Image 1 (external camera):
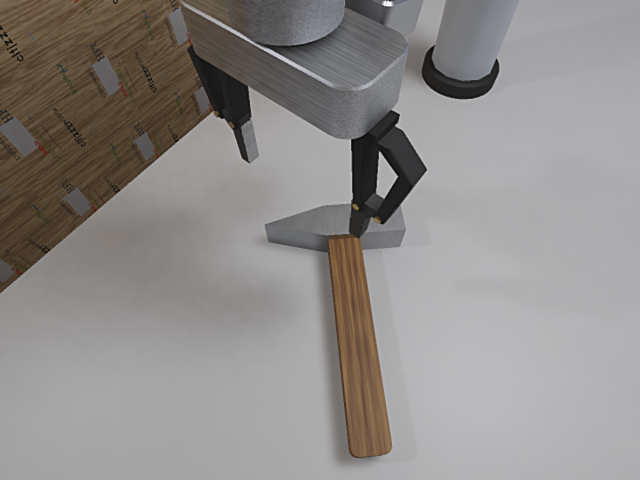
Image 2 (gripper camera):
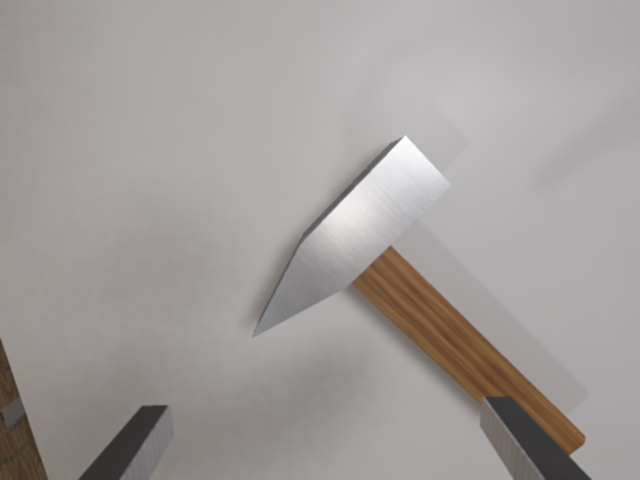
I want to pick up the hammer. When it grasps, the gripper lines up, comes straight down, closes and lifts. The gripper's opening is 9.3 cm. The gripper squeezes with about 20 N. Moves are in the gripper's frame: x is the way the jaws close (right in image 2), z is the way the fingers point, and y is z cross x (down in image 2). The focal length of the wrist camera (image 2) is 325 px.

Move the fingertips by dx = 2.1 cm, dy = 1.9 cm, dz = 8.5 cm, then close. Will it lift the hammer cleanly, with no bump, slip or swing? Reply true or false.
false

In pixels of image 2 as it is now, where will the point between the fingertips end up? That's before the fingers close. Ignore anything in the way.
(360, 335)

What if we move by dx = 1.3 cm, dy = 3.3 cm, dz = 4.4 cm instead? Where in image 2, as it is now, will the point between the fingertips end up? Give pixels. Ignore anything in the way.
(354, 408)

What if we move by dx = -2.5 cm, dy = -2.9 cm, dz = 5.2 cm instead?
(265, 273)

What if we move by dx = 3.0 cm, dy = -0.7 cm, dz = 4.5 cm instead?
(393, 324)

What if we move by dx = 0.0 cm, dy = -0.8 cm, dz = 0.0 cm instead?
(325, 391)
